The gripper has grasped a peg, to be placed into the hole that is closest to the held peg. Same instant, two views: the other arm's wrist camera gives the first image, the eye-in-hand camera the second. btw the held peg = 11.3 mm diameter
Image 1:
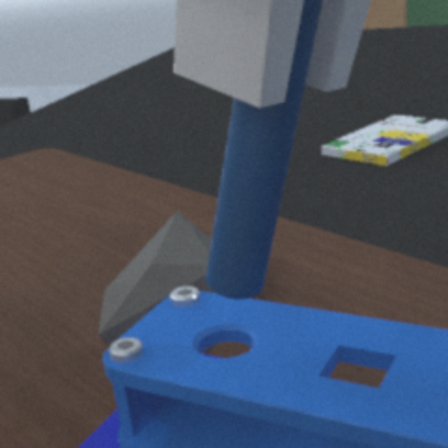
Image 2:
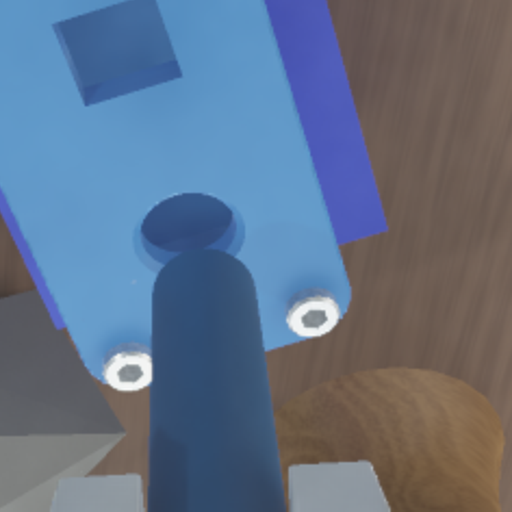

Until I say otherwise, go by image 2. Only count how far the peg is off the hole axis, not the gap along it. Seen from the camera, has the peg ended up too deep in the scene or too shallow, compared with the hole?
Too shallow
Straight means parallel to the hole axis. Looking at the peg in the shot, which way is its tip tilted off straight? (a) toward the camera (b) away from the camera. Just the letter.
b
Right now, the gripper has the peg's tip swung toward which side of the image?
Right
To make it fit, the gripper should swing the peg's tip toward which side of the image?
Left
